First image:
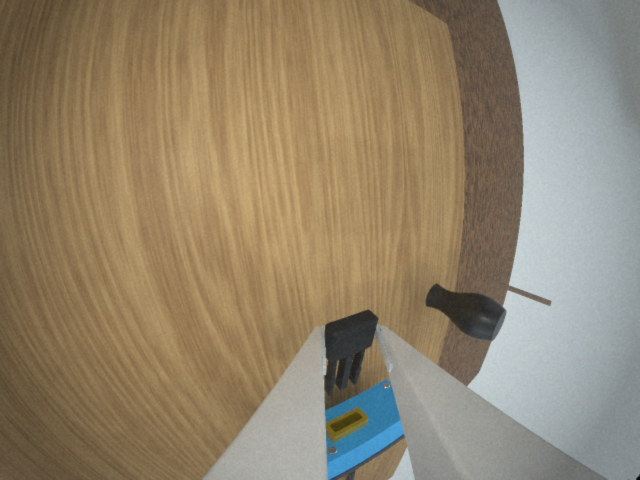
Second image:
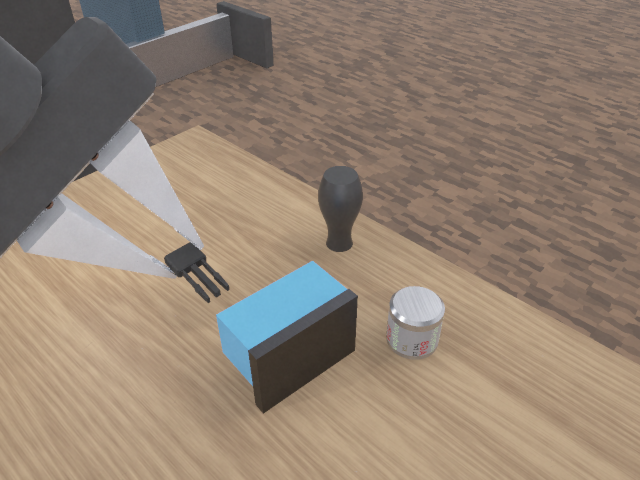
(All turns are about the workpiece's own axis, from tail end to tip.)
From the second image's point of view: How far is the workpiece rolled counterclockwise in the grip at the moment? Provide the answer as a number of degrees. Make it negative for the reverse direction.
-28
